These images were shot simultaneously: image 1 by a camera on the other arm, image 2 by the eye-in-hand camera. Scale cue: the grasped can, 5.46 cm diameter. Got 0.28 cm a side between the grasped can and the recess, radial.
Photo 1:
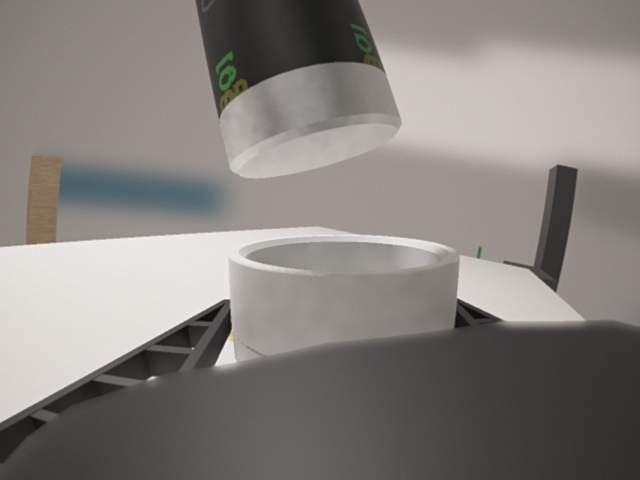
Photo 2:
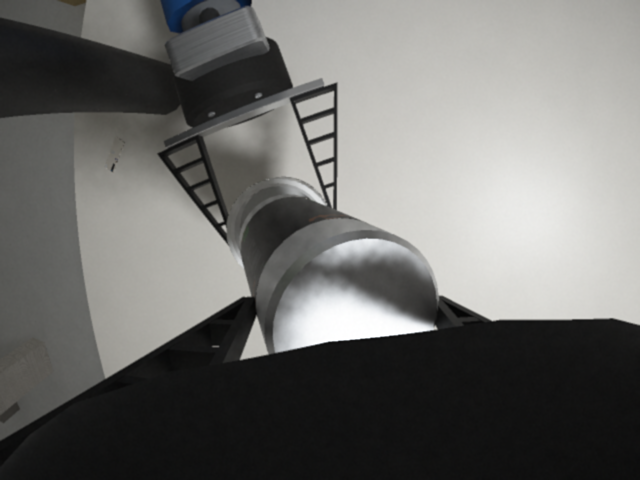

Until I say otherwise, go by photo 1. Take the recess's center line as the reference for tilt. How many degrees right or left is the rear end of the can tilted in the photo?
15° left.

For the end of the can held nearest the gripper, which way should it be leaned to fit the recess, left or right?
right

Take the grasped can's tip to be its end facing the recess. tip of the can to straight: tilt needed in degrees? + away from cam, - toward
+5°

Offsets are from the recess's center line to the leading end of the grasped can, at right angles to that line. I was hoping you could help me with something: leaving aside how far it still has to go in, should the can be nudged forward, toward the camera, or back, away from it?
forward

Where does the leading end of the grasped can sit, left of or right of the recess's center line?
Left
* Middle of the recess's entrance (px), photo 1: (343, 248)
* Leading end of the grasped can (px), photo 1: (318, 153)
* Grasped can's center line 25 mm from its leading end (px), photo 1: (298, 82)
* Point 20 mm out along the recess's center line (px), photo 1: (344, 183)
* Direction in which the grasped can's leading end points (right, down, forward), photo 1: [0.26, 0.97, 0.03]
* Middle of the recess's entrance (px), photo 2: (278, 232)
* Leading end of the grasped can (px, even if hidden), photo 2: (286, 241)
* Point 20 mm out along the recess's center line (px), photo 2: (274, 238)
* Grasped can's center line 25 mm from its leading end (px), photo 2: (296, 252)
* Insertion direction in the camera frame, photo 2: [0.00, -0.21, 0.98]
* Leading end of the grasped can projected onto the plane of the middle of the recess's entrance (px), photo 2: (290, 232)
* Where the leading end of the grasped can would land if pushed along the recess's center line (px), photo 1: (318, 247)

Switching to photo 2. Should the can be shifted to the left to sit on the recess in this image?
Yes

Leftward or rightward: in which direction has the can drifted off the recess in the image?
Rightward
